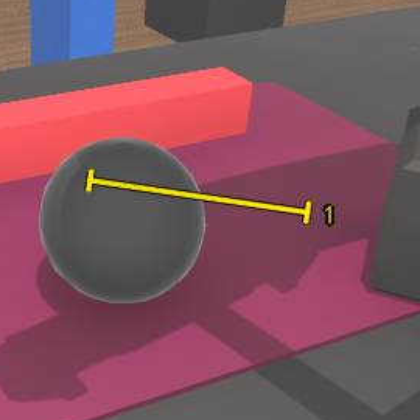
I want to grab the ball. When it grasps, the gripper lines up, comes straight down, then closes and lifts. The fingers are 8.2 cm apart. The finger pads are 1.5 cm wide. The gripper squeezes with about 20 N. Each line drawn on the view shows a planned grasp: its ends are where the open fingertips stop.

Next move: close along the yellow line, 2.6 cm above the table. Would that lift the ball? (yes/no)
no
